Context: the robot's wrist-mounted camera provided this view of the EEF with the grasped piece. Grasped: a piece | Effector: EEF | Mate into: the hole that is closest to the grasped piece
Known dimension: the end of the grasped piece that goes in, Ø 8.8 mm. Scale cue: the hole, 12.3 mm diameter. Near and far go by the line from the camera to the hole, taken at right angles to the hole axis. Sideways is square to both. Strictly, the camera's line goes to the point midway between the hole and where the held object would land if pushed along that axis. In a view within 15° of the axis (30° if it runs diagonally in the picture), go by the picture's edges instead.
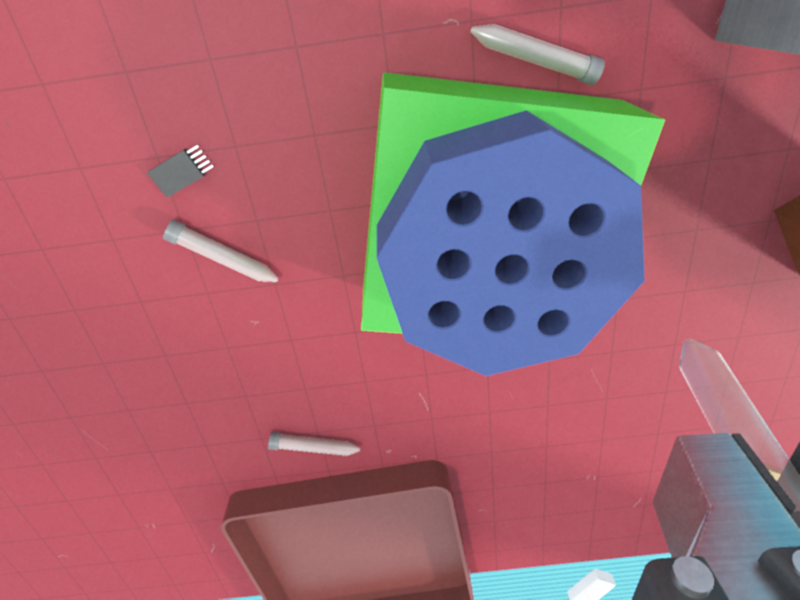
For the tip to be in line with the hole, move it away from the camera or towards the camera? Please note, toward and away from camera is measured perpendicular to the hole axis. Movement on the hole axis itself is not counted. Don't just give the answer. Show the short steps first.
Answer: Tip at (688, 342), hole at (586, 220)
Gap along the axis ≈ 68.2 mm
Pushed straight in, it lands at (588, 227)
Its miss has a component of 6.7 px away from the camera
Scale that way ≈ 2.45 px/mm
Offset = 6.7 / 2.45 = 2.7 mm
Answer: towards
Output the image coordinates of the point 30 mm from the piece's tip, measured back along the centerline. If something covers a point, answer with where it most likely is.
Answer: (743, 435)
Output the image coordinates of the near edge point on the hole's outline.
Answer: (576, 209)
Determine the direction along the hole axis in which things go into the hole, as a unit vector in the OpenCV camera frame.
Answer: [-0.03, -0.52, 0.86]
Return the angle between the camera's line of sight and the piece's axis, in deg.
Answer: 41°
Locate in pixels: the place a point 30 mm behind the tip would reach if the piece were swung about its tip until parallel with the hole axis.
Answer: (770, 436)
